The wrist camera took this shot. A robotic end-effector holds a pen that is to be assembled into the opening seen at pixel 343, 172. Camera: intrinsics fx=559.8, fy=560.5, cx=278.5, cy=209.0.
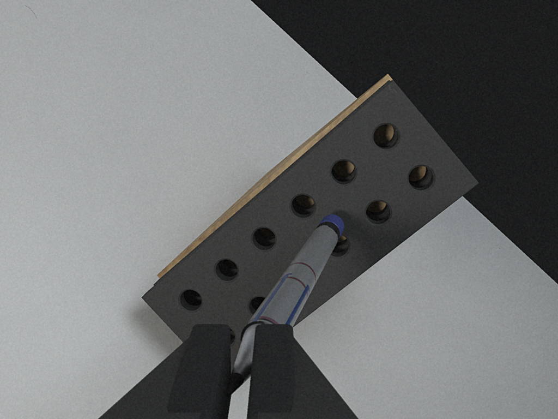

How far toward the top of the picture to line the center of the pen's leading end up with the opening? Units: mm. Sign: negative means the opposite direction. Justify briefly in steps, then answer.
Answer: Leading end at (332, 225), opening at (343, 172)
Gap along the axis ≈ 12.6 mm
Pushed straight in, it lands at (333, 218)
Its miss has a component of 46.4 px toward the bottom of the picture
Scale that way ≈ 2.1 px/mm
Offset = 46.4 / 2.1 = 22.1 mm
Answer: 22.1
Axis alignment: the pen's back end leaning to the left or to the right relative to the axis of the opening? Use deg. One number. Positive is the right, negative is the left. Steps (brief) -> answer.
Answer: Leading end at (332, 225)
50 mm back along its center line: (311, 258)
If it were straight, that would be at (329, 259)
The difference has a component of 18.1 px to the left
At about 2.75 px/mm, that's 18.1 / 2.75 = 6.6 mm
Its back end leans asin(6.6 / 50) = 8° that way, so its leading end points to the right
Answer: -8
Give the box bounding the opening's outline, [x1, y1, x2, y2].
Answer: [331, 160, 355, 184]
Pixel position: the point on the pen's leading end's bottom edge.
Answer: (332, 234)
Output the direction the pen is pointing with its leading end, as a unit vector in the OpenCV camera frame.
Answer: [0.24, -0.22, 0.95]
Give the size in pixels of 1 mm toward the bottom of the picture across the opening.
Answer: 2.1
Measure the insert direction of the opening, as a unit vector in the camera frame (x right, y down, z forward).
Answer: [0.11, -0.22, 0.97]
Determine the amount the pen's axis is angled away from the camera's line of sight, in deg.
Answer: 17°
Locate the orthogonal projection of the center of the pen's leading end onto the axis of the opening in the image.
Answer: (343, 177)
